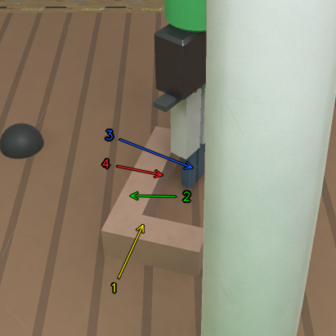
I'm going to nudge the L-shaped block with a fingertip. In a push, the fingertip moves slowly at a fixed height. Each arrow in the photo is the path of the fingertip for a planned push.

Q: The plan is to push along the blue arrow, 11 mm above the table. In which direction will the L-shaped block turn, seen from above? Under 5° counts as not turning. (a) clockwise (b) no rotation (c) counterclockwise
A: a
